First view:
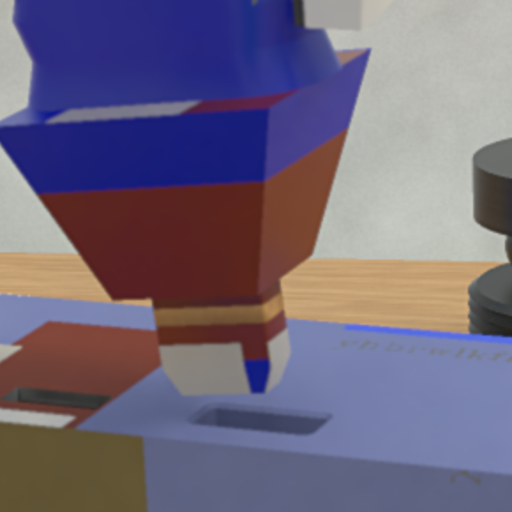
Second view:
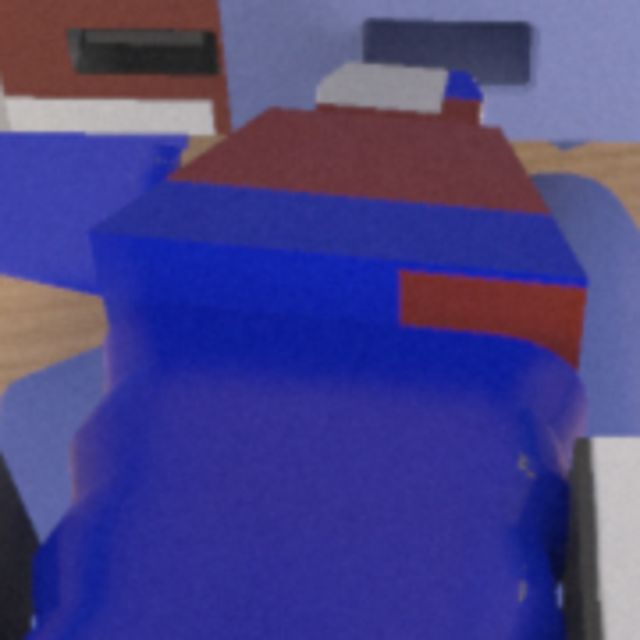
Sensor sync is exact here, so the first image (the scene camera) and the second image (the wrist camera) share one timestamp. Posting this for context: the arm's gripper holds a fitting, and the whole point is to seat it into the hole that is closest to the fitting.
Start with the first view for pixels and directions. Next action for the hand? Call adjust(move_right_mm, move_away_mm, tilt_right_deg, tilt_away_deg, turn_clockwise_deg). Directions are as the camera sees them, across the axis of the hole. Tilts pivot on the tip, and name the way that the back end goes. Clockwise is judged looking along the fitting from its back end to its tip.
adjust(3.0, -0.8, 6, -3, 1)
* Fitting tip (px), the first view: [231, 388]
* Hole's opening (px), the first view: [259, 418]
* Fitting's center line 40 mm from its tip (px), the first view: [173, 24]
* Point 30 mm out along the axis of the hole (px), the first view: [247, 150]
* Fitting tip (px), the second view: [408, 88]
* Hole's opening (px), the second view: [445, 57]
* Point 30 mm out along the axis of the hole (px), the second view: [442, 329]
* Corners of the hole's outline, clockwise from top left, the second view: [358, 23], [534, 26], [529, 90], [360, 87]
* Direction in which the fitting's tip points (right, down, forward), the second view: [0.13, -0.79, 0.60]
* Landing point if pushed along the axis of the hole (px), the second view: [409, 61]
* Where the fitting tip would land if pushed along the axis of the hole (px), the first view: [232, 417]
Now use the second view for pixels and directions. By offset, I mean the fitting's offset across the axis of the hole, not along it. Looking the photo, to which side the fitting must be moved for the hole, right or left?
Right
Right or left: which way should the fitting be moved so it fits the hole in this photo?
right
